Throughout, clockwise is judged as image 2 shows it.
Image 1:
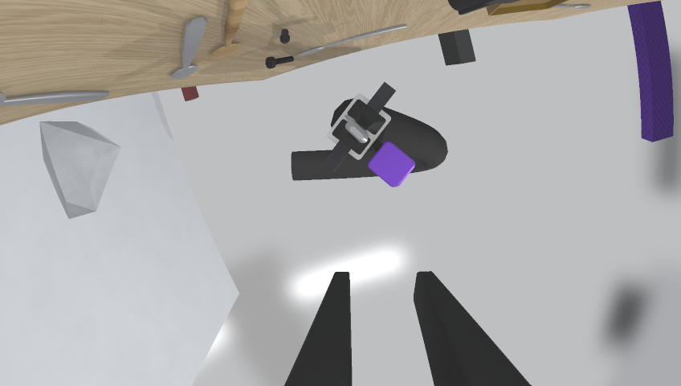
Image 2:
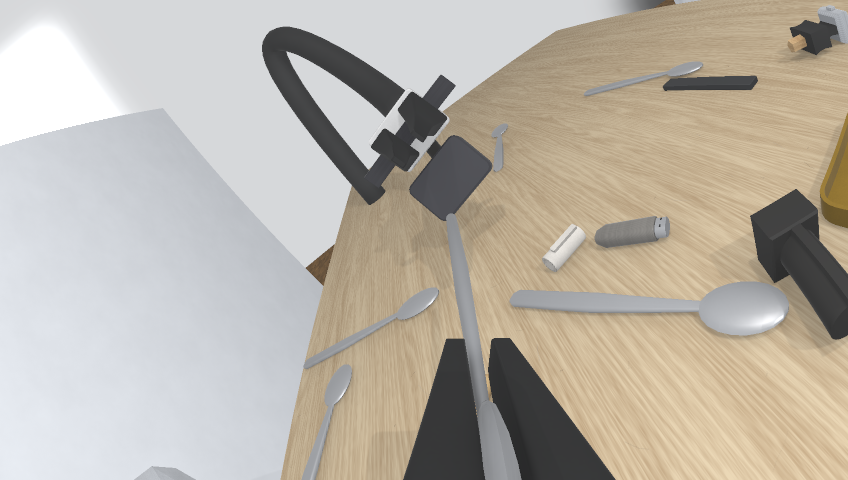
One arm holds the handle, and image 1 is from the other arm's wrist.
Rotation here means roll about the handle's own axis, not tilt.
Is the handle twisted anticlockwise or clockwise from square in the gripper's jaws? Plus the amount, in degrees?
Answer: 6° anticlockwise
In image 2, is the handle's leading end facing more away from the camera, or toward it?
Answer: Away
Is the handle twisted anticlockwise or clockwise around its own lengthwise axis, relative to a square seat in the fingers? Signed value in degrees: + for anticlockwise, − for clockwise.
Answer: 6
